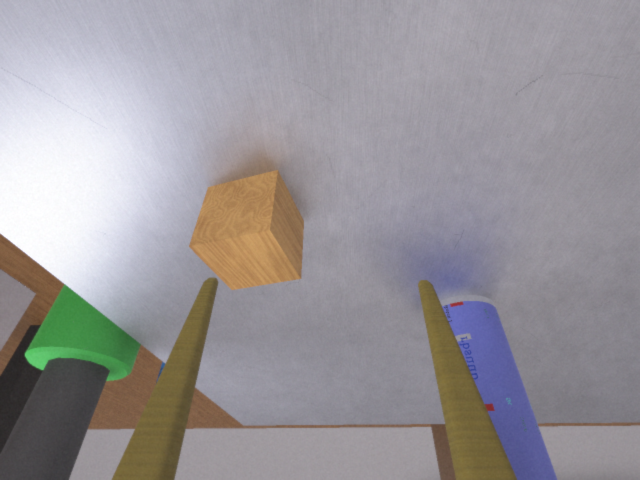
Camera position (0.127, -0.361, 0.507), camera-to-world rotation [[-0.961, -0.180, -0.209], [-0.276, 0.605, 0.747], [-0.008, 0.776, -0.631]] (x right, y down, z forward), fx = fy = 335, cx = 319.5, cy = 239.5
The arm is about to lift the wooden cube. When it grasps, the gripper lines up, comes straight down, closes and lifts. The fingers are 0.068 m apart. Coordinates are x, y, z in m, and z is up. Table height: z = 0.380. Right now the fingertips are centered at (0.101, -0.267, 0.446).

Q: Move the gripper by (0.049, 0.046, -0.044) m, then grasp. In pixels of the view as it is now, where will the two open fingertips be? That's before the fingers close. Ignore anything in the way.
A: (130, 236) and (268, 238)

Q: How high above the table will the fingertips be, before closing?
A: 0.022 m

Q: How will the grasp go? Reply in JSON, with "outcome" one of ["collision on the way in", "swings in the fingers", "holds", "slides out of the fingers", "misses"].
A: {"outcome": "collision on the way in"}
